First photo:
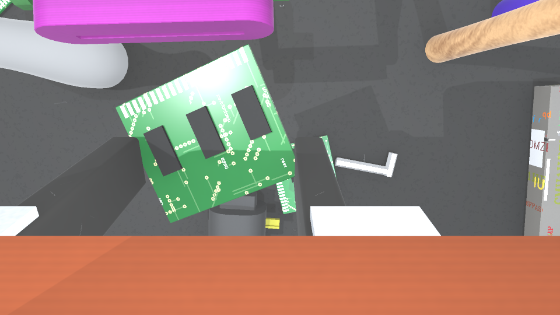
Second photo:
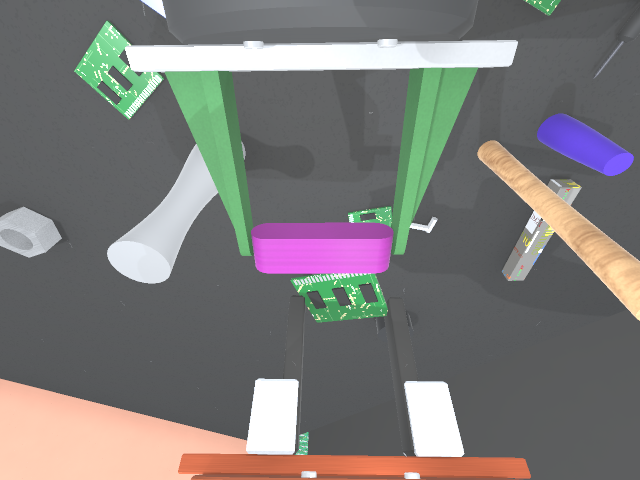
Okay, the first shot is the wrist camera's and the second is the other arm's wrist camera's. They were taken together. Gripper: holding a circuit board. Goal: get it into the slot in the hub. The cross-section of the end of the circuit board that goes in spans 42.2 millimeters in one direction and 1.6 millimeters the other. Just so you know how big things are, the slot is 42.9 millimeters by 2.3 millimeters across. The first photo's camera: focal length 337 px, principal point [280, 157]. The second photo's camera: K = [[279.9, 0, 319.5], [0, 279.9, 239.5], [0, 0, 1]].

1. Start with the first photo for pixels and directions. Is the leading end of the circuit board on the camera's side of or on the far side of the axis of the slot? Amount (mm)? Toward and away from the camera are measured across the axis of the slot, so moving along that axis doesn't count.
4 mm to the far side
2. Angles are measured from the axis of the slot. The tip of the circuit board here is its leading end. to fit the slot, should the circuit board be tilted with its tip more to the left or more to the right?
right
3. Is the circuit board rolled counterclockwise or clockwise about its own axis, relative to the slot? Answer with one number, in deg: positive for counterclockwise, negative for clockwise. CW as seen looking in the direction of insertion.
10
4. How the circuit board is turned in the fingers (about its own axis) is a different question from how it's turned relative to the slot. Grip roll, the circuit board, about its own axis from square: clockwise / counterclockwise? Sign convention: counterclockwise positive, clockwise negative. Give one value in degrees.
9
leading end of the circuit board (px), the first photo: [179, 77]
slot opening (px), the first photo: [161, 35]
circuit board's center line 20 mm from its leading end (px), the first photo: [209, 144]
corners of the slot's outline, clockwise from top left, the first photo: [75, 36], [243, 31], [244, 34], [80, 38]
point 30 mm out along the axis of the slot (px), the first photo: [165, 151]
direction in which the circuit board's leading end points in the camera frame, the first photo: [-0.39, -0.91, -0.12]
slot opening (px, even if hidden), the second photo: [323, 262]
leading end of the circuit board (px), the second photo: [329, 273]
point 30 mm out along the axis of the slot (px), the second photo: [322, 310]
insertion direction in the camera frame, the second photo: [0.00, -0.86, -0.51]
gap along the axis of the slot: 10 mm
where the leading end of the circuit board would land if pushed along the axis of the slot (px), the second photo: [329, 256]
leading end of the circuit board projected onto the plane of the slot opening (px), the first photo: [178, 40]
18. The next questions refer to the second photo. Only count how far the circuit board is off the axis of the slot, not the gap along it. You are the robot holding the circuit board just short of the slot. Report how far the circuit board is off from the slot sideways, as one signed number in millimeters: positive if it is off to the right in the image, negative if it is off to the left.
+3 mm
